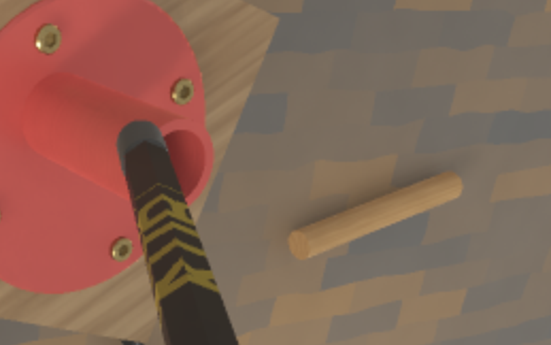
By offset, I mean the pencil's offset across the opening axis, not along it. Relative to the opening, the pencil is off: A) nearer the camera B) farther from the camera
A
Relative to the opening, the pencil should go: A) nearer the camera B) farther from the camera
B
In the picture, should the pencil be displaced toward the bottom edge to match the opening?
Yes
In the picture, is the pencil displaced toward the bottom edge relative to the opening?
No
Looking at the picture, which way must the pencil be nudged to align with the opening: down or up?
Down
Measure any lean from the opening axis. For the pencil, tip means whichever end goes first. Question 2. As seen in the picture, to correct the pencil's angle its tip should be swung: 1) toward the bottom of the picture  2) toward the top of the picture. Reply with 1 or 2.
1
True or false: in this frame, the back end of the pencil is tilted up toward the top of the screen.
False
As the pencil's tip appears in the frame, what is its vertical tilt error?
Tip tilted up
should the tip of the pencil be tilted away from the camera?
no
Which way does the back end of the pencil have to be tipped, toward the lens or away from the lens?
Away from the lens
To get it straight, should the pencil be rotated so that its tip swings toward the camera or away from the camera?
Toward the camera
